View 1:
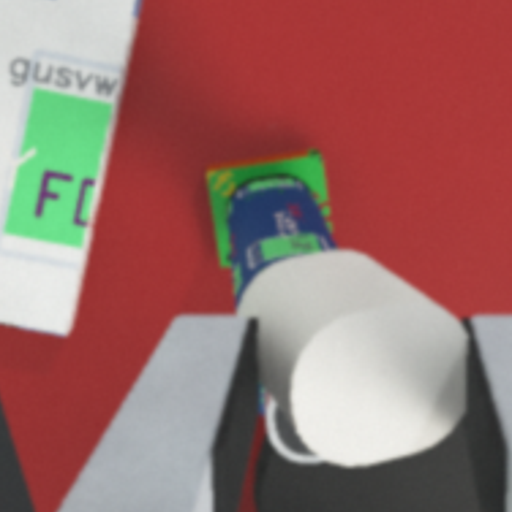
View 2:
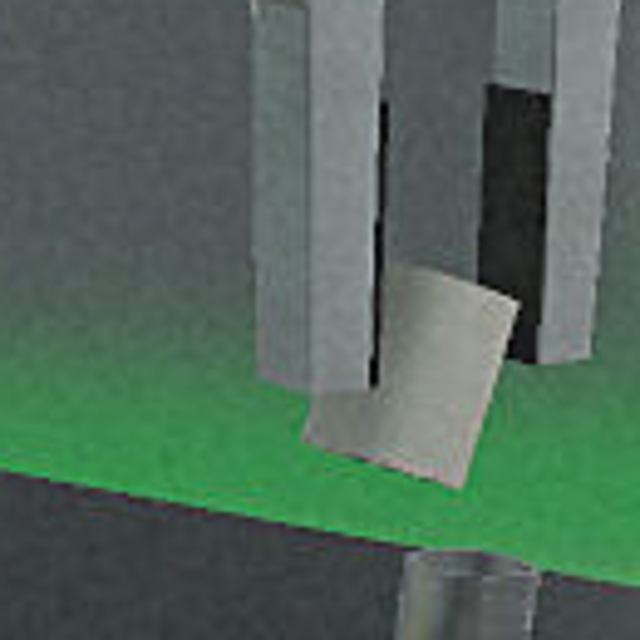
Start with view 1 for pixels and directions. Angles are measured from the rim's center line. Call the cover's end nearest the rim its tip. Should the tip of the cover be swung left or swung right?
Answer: It should be swung right.
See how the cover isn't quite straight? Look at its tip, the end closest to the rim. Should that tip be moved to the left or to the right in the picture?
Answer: Right
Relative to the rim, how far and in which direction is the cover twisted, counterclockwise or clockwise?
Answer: It's twisted 3.0° clockwise.
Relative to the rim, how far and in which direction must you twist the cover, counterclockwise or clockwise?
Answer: Twist it 3.0° counterclockwise.
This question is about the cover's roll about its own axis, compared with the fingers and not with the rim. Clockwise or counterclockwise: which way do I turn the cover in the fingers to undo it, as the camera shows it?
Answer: clockwise
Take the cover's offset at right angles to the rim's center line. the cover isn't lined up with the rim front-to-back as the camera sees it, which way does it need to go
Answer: back, away from the camera
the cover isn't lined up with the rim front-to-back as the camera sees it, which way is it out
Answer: forward, toward the camera
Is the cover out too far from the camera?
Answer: No
